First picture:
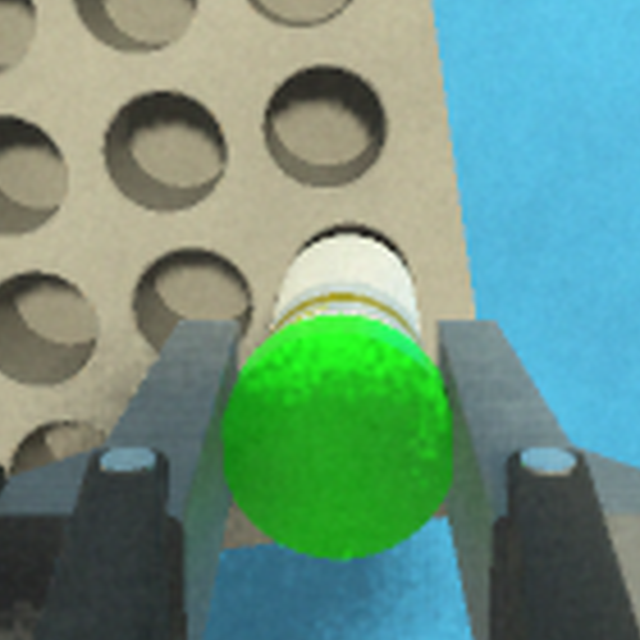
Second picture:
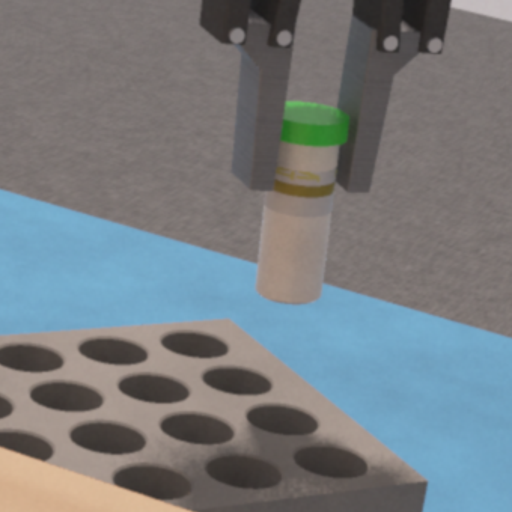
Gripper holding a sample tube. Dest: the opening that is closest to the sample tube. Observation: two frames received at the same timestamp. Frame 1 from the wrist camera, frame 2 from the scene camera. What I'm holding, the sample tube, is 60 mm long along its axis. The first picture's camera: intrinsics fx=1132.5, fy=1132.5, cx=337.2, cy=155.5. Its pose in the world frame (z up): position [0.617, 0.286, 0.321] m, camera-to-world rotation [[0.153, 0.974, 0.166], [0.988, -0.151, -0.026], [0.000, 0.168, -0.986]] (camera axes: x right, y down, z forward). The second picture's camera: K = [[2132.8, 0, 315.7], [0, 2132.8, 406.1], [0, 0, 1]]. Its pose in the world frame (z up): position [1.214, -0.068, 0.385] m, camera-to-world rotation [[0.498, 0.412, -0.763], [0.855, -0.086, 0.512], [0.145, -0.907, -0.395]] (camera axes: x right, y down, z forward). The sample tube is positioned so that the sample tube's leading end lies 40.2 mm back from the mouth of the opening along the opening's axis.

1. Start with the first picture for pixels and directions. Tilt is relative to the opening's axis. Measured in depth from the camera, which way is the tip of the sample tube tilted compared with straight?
Away from the camera
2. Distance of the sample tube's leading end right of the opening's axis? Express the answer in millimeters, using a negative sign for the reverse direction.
0
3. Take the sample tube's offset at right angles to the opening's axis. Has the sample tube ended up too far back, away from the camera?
No
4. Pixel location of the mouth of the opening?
(349,284)
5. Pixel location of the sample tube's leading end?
(347,299)
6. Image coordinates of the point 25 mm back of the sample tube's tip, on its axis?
(344,347)
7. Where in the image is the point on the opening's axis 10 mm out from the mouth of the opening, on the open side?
(350,299)
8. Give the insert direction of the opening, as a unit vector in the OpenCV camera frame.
[0.00, -0.17, 0.99]
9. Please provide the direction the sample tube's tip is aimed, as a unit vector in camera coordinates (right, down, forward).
[0.03, -0.14, 0.99]
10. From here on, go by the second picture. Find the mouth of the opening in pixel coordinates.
(282,418)
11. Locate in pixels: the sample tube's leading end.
(288,294)
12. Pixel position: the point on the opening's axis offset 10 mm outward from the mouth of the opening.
(287,390)
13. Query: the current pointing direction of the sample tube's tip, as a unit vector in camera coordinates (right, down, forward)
[-0.11, 0.92, 0.38]
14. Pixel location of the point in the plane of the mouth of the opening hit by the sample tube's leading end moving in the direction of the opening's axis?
(270,407)
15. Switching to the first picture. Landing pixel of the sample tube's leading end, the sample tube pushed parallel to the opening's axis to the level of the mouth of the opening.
(345,239)
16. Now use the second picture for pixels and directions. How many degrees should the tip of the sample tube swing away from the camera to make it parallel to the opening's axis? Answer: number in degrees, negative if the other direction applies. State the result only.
1
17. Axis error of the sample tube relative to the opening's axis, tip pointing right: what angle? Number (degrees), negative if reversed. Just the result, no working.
2
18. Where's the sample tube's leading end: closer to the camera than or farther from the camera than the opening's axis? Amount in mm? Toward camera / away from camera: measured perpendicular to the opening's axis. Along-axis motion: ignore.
8 mm farther
